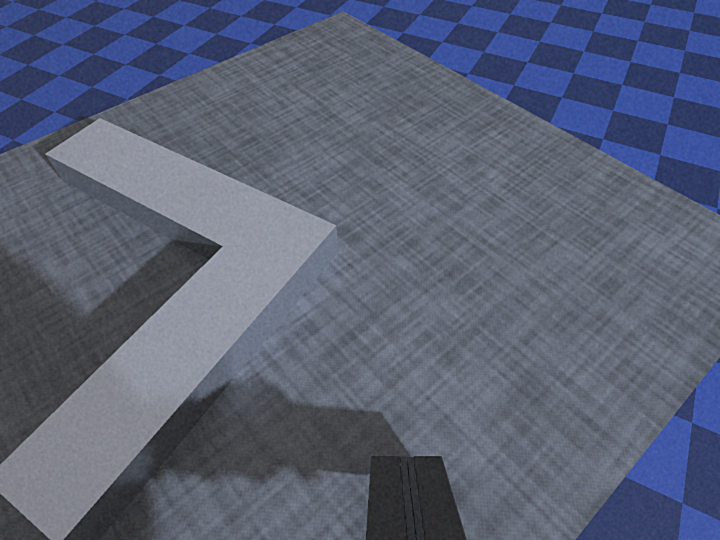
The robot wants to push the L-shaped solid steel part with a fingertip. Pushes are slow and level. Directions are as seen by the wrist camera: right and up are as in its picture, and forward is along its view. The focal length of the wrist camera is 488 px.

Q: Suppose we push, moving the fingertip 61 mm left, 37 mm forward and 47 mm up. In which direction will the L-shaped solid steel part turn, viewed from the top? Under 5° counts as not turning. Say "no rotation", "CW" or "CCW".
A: no rotation

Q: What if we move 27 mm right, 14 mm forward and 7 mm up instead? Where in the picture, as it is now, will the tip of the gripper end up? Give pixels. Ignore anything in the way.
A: (491, 429)

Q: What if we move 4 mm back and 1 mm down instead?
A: (407, 484)

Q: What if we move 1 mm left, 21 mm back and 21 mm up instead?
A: (412, 421)
